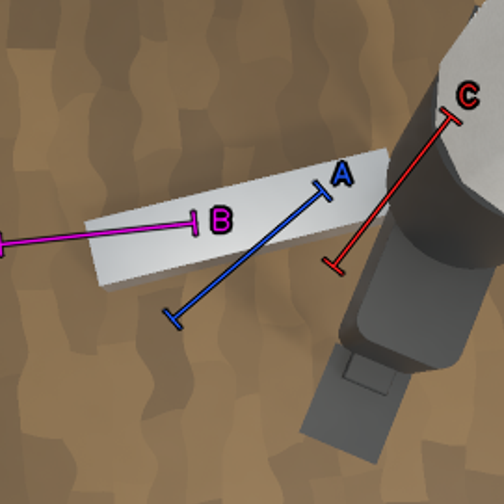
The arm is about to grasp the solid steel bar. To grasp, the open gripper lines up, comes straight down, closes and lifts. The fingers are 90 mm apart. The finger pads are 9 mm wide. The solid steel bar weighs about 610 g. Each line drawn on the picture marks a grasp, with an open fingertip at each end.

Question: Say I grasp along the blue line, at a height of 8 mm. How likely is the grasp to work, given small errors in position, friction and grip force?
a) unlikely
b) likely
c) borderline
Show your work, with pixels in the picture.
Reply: Open fingertips: (172, 319) and (322, 190)
Way in: a finger hits the solid steel bar at (350, 178).
Answer: a
